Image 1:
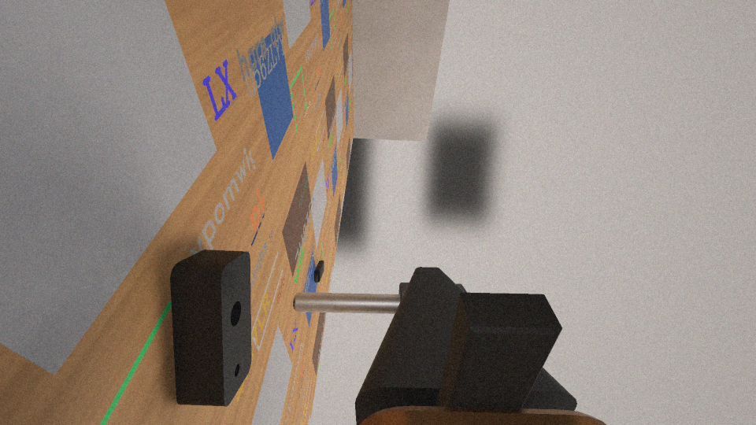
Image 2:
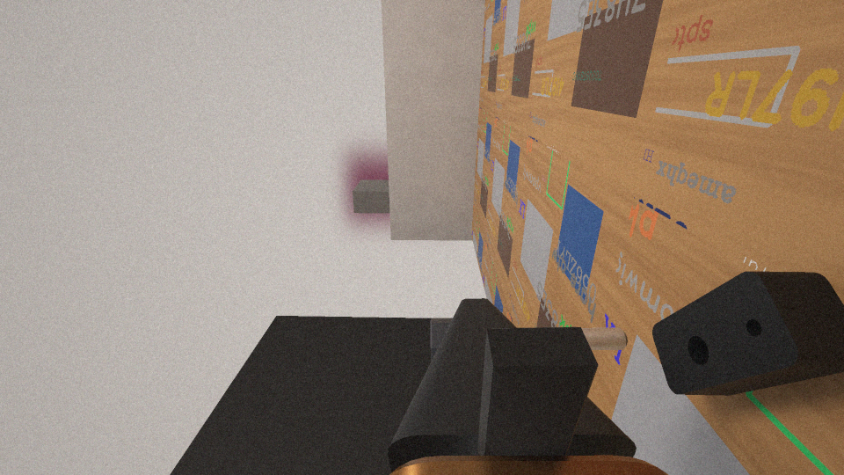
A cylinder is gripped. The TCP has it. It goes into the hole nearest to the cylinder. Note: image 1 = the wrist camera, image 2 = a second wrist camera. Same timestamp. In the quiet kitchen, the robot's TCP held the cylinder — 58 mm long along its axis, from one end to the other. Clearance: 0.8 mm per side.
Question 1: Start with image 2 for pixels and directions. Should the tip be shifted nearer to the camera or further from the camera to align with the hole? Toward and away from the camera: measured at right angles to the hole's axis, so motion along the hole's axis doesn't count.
nearer
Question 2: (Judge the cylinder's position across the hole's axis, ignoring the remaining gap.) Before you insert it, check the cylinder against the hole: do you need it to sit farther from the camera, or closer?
Closer
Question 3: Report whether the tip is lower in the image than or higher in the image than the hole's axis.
higher
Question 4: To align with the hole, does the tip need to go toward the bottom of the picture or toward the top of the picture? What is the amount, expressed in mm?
down, 2.9 mm
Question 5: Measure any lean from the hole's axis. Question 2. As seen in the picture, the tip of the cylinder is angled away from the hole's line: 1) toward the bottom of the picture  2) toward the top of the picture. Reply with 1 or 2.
2
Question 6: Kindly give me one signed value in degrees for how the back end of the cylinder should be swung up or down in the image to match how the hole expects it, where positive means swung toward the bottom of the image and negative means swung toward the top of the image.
-2°
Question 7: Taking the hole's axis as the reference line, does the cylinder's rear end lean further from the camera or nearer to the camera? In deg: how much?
further, 1°
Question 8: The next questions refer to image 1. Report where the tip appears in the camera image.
(294, 301)
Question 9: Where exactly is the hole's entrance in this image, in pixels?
(236, 313)
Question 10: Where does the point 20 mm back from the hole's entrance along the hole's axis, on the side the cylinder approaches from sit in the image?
(295, 316)
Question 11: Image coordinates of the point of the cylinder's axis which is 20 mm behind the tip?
(352, 303)
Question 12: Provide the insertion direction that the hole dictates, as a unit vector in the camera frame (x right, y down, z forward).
[-1.00, -0.05, -0.02]
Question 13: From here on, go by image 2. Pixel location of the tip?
(623, 338)
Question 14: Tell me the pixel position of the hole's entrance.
(697, 350)
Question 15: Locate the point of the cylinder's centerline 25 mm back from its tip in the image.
(540, 339)
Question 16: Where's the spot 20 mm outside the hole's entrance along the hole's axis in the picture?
(627, 348)
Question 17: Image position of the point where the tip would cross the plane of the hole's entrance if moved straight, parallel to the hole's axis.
(686, 339)
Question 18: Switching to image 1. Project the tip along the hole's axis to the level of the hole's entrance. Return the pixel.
(240, 299)
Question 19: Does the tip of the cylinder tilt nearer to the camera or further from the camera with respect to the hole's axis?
further
